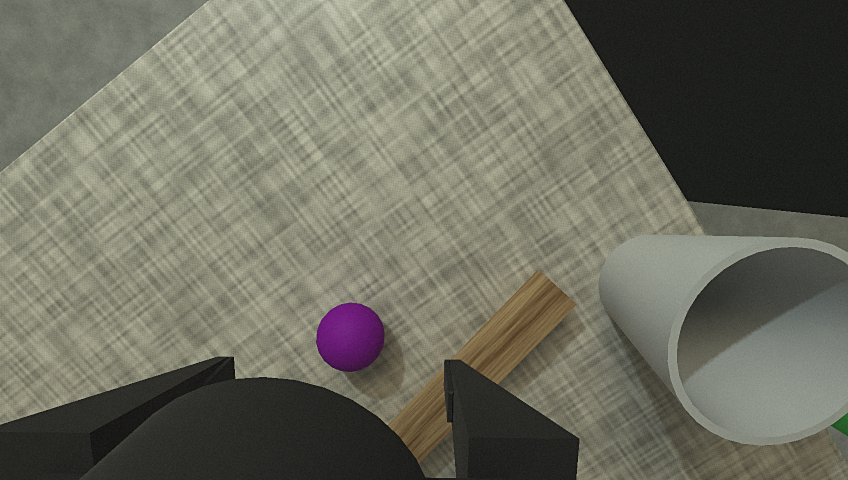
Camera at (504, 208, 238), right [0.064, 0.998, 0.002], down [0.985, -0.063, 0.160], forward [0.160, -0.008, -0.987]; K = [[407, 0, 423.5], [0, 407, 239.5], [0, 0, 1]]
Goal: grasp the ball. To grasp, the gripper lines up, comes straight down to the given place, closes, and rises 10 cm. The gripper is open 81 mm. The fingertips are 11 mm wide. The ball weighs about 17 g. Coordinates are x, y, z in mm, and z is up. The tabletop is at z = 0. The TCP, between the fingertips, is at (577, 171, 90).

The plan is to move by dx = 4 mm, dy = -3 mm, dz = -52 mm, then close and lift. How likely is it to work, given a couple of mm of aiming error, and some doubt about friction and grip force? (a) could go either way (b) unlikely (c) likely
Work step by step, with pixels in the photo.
Open fingertips: (276, 329) and (434, 331)
Their height above the table: 38 mm
Way in: clear.
Between the pads: nothing. They close 1 mm short of it.
Answer: b
